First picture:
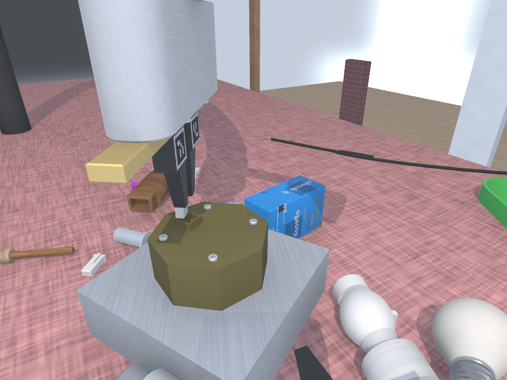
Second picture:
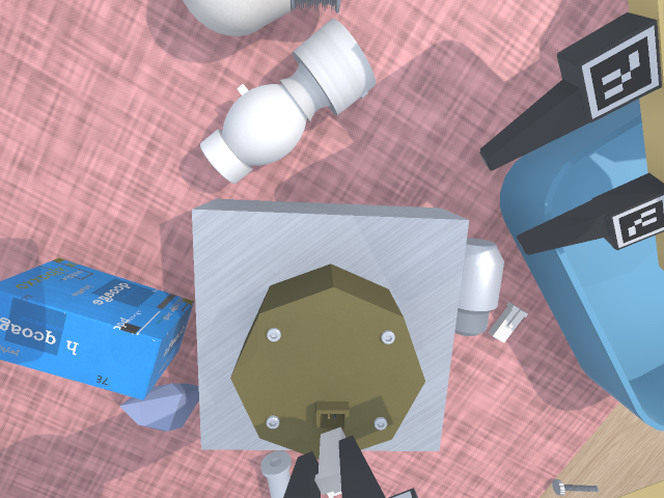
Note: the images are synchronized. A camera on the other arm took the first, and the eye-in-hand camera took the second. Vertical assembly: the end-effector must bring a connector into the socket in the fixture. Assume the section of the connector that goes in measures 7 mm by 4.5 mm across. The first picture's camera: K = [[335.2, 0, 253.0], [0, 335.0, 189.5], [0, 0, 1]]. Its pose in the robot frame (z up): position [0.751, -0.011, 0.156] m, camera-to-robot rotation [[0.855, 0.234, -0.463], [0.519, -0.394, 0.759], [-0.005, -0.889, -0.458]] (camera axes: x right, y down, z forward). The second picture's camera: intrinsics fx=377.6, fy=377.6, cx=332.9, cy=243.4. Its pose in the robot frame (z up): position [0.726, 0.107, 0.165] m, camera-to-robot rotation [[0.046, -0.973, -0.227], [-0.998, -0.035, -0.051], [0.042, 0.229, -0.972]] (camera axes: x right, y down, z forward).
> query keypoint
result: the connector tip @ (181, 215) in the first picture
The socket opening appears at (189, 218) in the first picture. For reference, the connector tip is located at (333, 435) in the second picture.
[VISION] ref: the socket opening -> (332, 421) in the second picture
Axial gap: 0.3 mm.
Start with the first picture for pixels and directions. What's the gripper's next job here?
Swing the connector's tail end 2° toward the viewer, pivoting on its leading end. Roll it 26° clockwise, as seen from its tail end. Shift the connector 4.0 mm to the right and 3.1 mm toward the viewer. Then slide it straight in.
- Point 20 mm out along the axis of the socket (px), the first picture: (186, 183)
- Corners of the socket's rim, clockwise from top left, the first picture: (181, 220), (190, 213), (198, 216), (188, 222)
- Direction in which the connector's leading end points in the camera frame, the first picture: [-0.02, 0.91, 0.42]
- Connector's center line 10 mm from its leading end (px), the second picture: (333, 460)
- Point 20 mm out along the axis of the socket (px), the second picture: (335, 472)
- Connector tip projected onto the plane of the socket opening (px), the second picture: (333, 434)
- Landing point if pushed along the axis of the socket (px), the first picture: (181, 215)
